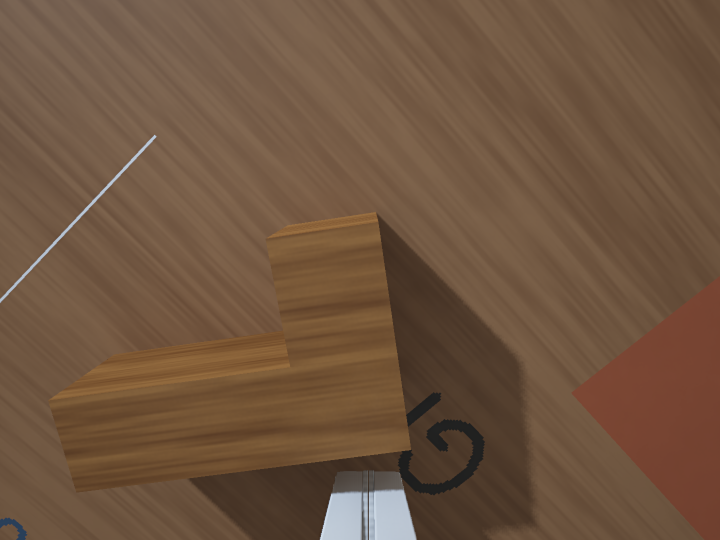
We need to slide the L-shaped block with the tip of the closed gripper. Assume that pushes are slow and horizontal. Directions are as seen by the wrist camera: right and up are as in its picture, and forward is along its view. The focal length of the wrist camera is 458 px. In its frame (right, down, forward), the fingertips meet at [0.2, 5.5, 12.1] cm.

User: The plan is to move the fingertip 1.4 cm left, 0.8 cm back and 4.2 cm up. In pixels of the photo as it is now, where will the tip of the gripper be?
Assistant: [310, 319]

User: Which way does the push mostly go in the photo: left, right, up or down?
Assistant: up

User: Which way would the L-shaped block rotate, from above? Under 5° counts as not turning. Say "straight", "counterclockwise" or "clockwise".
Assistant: counterclockwise
